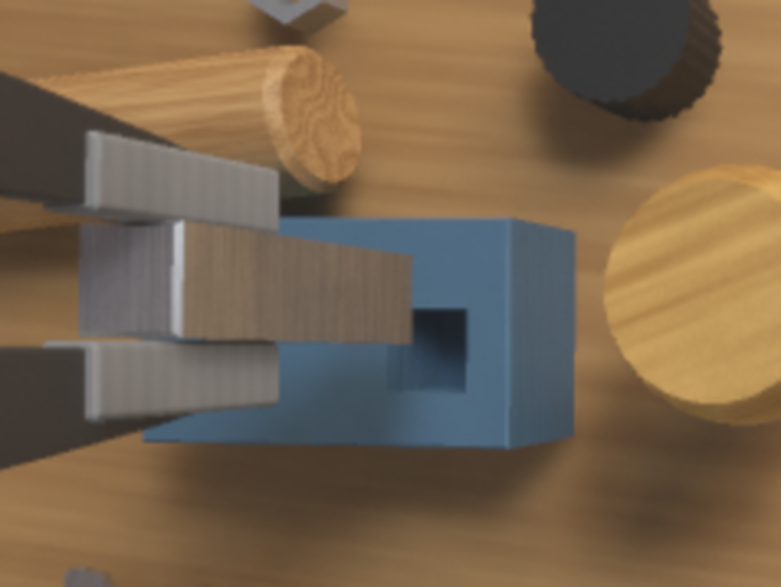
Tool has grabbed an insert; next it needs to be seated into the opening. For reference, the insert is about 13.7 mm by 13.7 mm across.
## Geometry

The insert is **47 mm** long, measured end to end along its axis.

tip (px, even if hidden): (374, 299)
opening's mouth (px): (427, 350)
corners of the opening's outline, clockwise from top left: (387, 308), (467, 309), (466, 393), (387, 392)
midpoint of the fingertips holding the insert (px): (256, 288)
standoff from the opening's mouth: 26.4 mm
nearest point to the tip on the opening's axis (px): (334, 352)

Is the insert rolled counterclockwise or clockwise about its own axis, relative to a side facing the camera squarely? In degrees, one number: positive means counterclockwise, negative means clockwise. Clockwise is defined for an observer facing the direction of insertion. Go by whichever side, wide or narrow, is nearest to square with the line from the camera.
+4

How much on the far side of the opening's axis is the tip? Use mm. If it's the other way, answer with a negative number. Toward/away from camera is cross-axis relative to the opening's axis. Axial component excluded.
-6.4

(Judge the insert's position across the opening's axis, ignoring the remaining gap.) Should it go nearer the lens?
No

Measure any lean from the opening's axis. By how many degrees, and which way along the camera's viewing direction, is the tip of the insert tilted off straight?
2° toward the camera

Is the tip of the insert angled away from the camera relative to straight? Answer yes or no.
no
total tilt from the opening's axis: 2°
